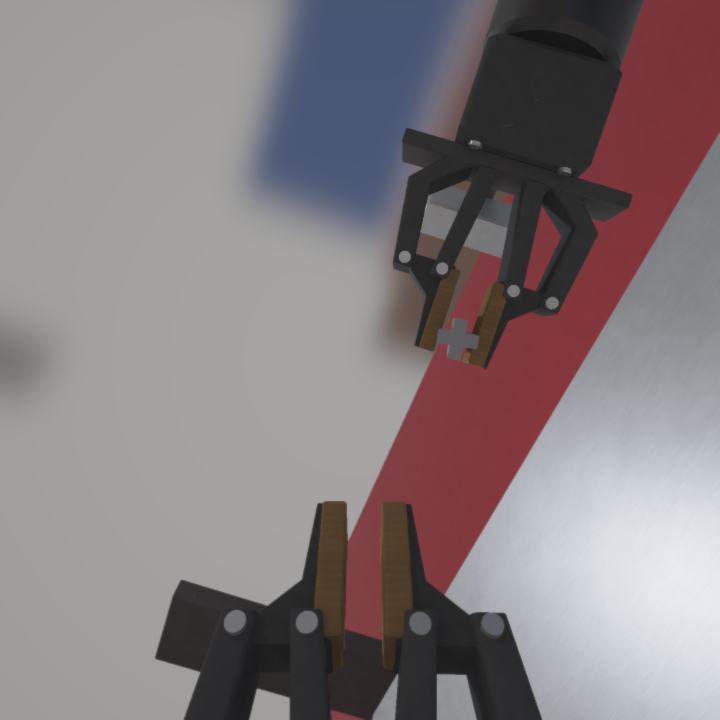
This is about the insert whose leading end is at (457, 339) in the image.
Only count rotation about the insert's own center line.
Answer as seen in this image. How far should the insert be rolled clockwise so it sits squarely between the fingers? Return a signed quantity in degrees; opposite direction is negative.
8

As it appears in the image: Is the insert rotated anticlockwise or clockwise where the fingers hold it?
anticlockwise

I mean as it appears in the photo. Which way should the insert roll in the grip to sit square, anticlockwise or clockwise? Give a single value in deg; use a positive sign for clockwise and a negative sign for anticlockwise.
8
